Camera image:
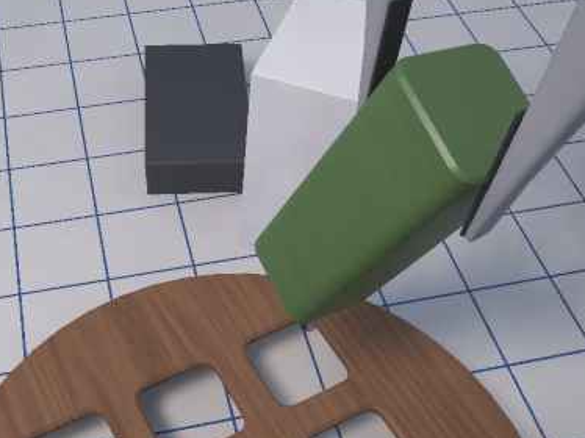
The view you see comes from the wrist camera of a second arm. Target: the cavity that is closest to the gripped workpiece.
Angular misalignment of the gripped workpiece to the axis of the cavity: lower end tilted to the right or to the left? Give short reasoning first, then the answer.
Lower end at (310, 270)
50 mm back along its center line: (403, 180)
If it were straight, that would be at (338, 143)
The difference has a component of 71.5 px to the right
At about 4.22 px/mm, that's 71.5 / 4.22 = 16.9 mm
Its top leans asin(16.9 / 50) = 20° that way, so its lower end points to the left
=> left
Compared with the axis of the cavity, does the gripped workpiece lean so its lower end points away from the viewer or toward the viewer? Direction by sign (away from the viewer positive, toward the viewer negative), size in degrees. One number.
6
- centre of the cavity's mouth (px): (297, 357)
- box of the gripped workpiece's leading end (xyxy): [251, 219, 367, 325]
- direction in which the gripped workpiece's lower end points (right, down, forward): [-0.31, 0.33, 0.89]
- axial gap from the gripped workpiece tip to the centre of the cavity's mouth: 54.6 mm
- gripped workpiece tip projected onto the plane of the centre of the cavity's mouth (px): (290, 360)
